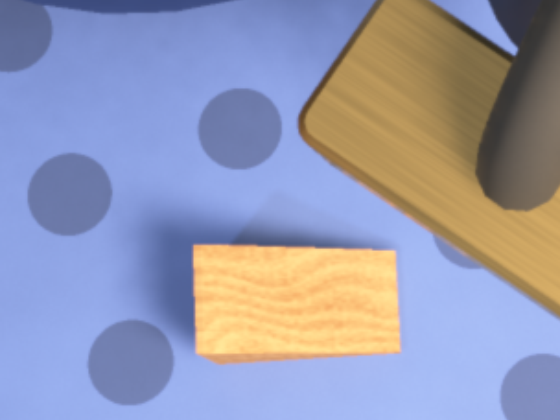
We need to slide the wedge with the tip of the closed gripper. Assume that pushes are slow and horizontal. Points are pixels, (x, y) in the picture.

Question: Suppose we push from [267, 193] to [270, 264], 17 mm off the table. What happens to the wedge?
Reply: It slides along with almost no turn.
